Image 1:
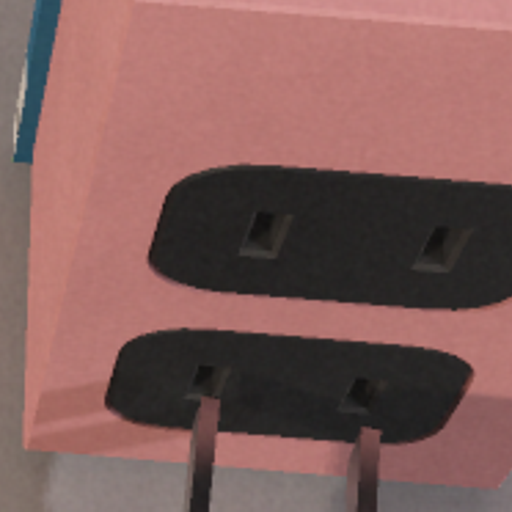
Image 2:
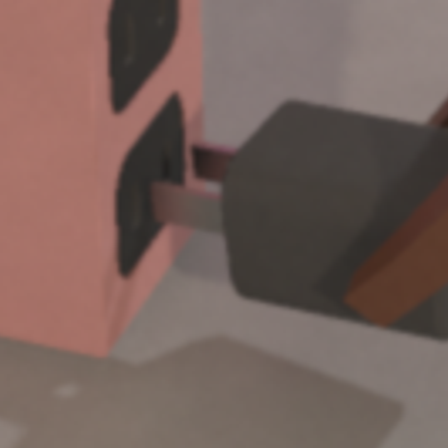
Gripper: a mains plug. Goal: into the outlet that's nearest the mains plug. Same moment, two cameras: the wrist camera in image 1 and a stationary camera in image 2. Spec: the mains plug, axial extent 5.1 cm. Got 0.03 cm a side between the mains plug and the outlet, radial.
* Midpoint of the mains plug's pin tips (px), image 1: [285, 426]
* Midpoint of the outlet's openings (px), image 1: [284, 390]
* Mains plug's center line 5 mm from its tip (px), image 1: [280, 484]
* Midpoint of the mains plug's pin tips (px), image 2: [173, 179]
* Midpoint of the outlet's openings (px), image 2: [151, 184]
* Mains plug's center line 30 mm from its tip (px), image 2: [348, 214]
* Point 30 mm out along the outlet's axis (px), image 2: [335, 222]
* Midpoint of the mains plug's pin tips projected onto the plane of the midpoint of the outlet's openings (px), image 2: [149, 174]
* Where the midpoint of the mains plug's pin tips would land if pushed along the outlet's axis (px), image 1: [283, 380]

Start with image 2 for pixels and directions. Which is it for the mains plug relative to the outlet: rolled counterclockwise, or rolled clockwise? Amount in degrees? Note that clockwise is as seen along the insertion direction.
Counterclockwise, 1.0°

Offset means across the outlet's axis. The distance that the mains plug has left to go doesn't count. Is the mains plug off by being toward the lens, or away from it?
Toward the lens, 1.6 mm.

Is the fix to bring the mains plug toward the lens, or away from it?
Away from the lens, 1.6 mm.

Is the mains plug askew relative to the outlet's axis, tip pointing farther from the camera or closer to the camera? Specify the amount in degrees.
Farther, 8.5°

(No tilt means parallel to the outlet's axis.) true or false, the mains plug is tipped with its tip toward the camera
false

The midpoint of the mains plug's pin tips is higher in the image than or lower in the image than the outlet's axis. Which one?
Higher

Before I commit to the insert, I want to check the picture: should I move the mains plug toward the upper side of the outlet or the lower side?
Move it toward the lower side in the picture.

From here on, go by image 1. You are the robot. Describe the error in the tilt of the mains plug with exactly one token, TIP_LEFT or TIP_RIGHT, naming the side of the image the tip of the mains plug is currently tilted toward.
TIP_RIGHT

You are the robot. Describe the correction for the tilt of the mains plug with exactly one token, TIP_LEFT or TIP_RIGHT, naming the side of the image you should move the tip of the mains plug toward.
TIP_LEFT
